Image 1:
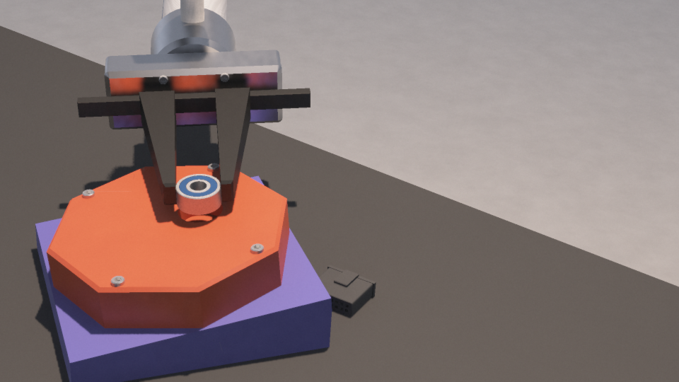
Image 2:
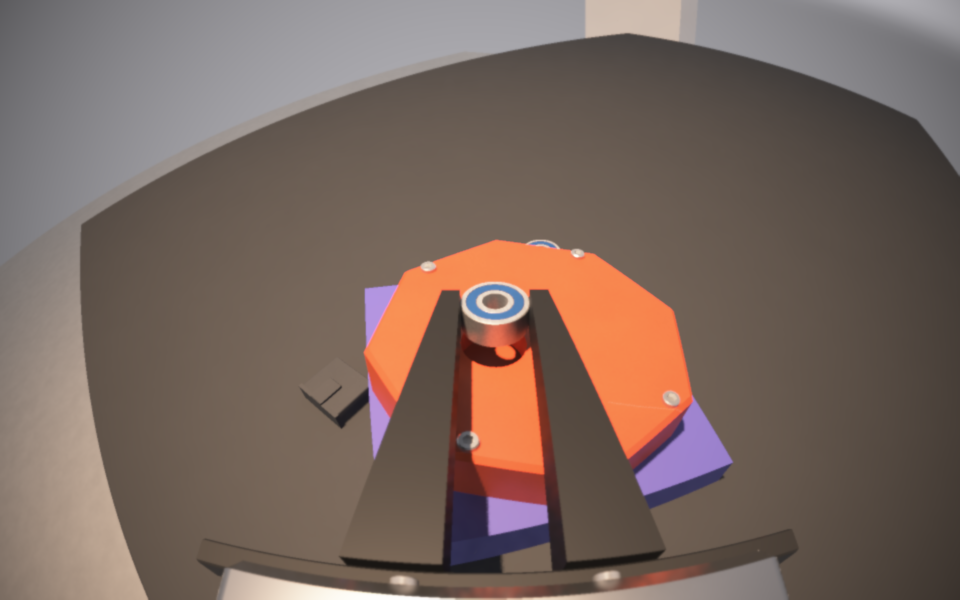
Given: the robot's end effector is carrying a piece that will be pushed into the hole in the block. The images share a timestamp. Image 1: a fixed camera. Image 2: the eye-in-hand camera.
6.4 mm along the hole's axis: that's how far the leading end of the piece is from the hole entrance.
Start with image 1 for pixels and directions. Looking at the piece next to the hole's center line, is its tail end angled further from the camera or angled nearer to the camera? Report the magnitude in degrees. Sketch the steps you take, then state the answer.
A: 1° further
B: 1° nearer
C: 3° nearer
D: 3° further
If it were straight, the piece would be seen about 59° from end-on
It's seen about 56° from end-on
Its tail end leans 59 - 56 = 3° nearer to the camera, so its leading end points further from the camera
Answer: C
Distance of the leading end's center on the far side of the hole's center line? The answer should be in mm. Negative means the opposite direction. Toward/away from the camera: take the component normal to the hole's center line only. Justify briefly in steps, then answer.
Image 1: leading end at (199, 202), hole at (200, 210)
Image 2: leading end at (494, 324), hole at (493, 342)
Let g be the gap along the axis, d the offset away from image 1's camera, and s the offset to the right in image 1
s ≈ -0.1 mm
In image 1 it looks 4.0 mm out along the axis: 0.85 g + 0.53 d = 4.0
In image 2 it looks 6.3 mm out along the axis: 0.7 g - 0.7 d - 0.09 s = 6.3
Solving: g = 6.4 mm, d = -2.6 mm
Answer: -2.6
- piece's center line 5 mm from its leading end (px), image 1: (198, 193)
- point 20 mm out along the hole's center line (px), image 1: (196, 176)
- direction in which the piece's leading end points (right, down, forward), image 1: [-0.02, 0.83, 0.55]
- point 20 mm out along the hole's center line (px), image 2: (497, 298)
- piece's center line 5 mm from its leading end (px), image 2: (494, 312)
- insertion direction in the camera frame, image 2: [-0.04, 0.77, 0.64]
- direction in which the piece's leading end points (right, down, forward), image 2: [0.01, 0.80, 0.60]
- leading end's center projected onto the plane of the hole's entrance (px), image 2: (493, 337)
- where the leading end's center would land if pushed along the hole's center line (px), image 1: (200, 212)
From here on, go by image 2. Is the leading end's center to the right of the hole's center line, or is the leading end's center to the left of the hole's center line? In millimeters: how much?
left, 0.3 mm
